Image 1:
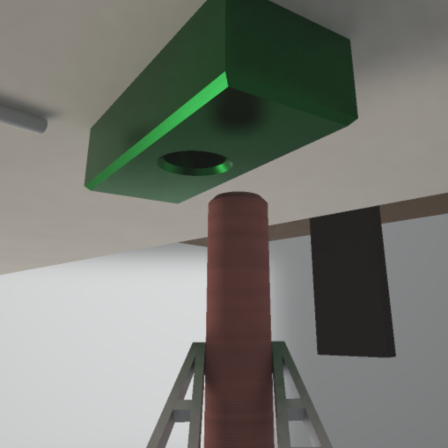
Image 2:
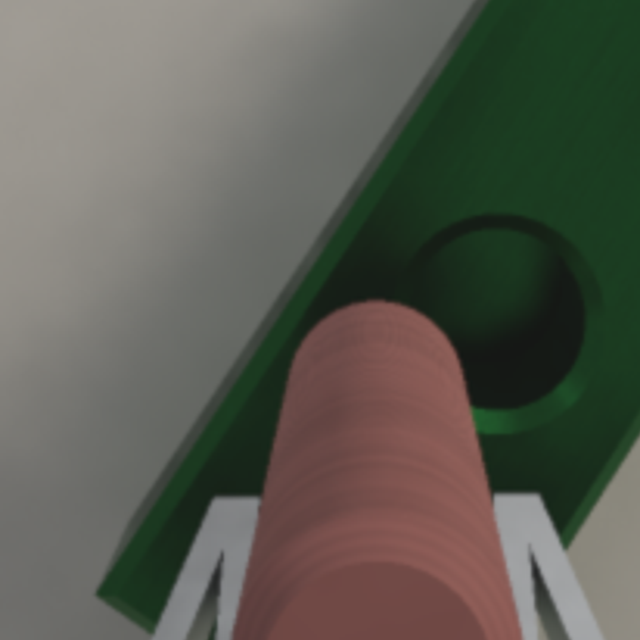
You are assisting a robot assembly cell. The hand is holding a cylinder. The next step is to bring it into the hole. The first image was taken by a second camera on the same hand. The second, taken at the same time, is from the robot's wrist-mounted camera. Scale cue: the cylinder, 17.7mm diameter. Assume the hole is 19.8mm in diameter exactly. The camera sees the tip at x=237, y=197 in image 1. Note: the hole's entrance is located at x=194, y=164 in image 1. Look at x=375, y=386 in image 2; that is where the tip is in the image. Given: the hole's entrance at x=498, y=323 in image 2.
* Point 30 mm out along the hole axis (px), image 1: x=192, y=261
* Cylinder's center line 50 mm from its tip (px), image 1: x=238, y=383
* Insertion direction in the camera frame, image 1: [-0.01, -0.94, 0.33]
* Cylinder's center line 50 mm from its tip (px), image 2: x=376, y=560
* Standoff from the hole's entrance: 11.9 mm
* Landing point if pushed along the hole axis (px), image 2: x=375, y=359
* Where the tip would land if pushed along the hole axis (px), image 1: x=237, y=159

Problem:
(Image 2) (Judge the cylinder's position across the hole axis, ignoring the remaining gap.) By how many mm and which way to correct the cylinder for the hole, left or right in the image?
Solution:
13.4 mm right

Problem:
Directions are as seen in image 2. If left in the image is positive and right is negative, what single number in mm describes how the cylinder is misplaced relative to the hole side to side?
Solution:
+13.4 mm

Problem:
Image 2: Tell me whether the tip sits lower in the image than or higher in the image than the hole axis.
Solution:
Lower

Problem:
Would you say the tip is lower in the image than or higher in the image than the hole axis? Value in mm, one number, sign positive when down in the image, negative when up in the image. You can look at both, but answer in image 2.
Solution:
+3.9
